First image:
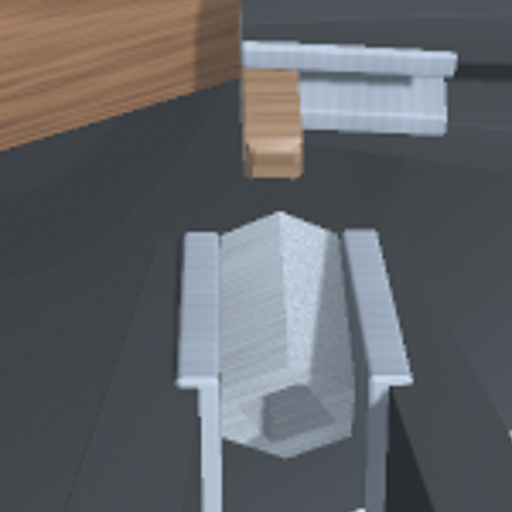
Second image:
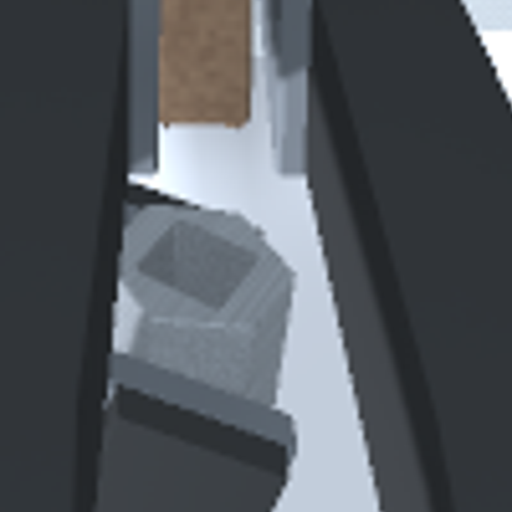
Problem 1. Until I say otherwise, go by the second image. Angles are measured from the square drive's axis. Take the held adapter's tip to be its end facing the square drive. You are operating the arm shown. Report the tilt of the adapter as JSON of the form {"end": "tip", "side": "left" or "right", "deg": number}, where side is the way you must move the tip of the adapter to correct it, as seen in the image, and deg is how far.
{"end": "tip", "side": "left", "deg": 6}
